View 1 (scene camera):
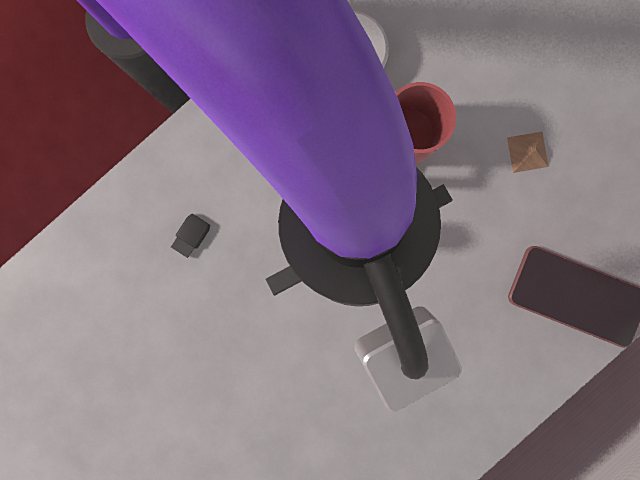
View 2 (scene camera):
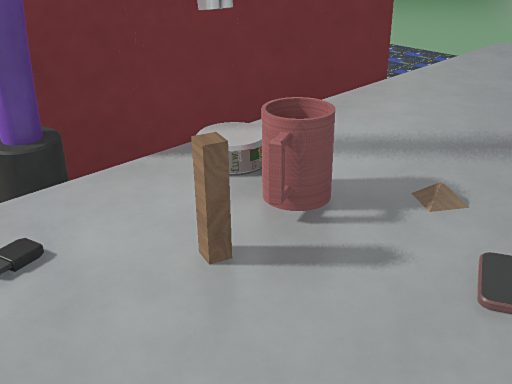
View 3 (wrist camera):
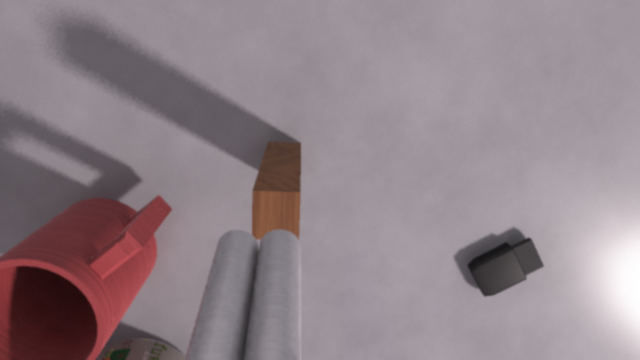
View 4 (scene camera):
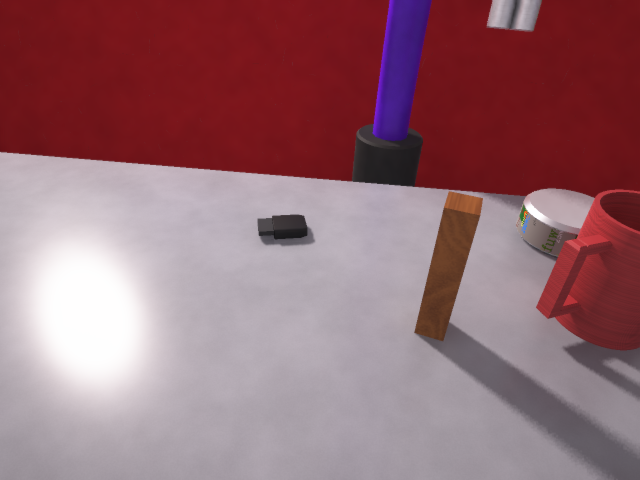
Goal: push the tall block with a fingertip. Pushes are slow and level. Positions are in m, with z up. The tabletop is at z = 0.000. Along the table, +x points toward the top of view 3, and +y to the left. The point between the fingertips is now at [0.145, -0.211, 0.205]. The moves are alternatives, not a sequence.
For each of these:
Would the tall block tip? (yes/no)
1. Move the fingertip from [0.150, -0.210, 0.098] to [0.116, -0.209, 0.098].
yes
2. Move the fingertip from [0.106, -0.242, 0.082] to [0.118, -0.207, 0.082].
yes
